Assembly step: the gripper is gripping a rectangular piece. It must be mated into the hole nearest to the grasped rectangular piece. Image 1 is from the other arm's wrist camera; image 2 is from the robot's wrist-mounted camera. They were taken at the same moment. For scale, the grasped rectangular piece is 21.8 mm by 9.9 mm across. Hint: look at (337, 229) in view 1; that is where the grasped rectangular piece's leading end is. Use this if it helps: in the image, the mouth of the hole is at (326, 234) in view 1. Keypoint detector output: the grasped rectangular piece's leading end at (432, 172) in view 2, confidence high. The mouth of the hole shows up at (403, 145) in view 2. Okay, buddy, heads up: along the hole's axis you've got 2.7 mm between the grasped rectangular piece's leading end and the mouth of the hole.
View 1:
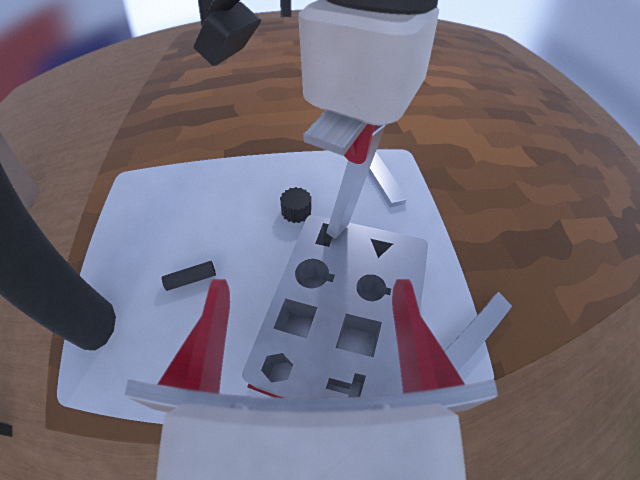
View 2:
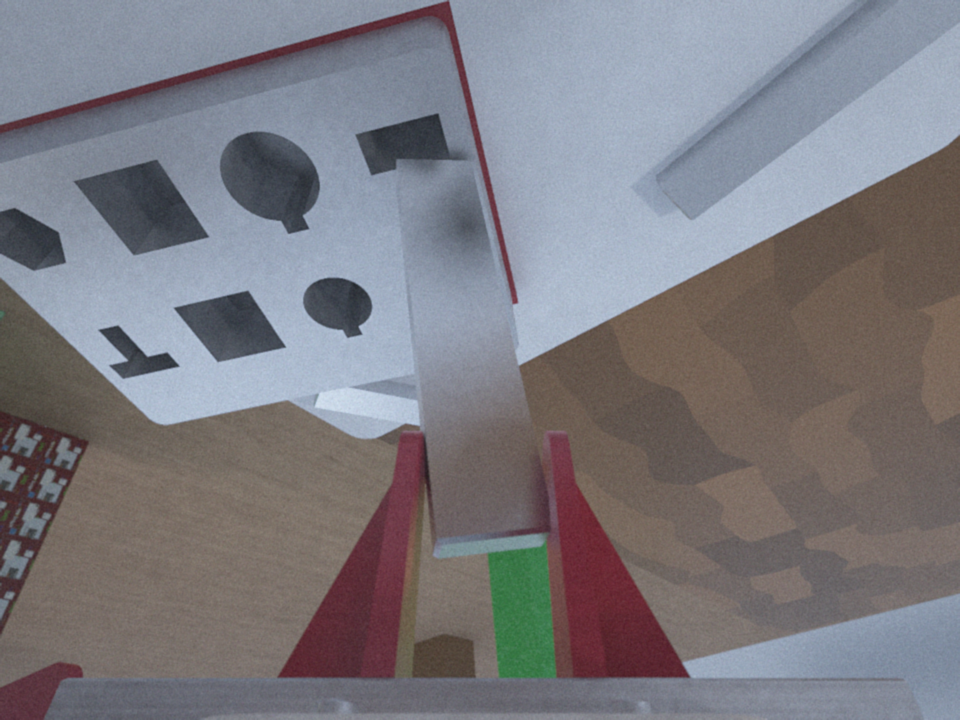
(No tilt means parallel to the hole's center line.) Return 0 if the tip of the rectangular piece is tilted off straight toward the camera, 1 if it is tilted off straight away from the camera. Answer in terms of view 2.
0
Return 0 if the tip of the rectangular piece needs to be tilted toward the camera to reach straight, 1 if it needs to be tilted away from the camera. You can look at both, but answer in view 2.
1
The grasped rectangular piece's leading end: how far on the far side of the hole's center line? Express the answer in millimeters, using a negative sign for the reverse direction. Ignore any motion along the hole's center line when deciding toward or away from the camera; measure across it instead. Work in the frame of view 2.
6.3
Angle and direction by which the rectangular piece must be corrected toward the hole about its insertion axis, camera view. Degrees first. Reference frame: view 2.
19.2° counterclockwise
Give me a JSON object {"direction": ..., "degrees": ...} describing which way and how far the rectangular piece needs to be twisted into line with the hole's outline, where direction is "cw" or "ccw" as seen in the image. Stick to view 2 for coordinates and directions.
{"direction": "ccw", "degrees": 19.2}
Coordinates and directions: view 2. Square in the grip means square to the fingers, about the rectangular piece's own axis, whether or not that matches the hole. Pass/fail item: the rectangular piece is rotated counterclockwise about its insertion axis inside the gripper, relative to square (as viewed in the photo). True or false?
False
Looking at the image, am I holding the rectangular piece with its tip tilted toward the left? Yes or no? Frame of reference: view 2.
Yes
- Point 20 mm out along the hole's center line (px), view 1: (325, 220)
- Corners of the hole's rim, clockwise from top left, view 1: (322, 222), (336, 225), (329, 247), (315, 243)
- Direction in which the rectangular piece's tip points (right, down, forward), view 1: [-0.14, 0.57, 0.81]
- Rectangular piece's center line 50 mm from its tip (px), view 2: (453, 297)
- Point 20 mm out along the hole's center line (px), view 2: (401, 177)
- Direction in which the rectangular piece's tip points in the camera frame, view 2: [-0.15, -0.81, 0.57]
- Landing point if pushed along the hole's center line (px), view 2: (432, 168)
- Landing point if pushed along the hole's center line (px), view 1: (337, 231)
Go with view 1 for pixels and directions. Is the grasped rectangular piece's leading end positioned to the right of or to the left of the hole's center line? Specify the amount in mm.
Right, 10.2 mm
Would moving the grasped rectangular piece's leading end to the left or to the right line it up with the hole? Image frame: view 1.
Left
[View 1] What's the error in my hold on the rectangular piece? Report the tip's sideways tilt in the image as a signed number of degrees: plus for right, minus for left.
-11.4°
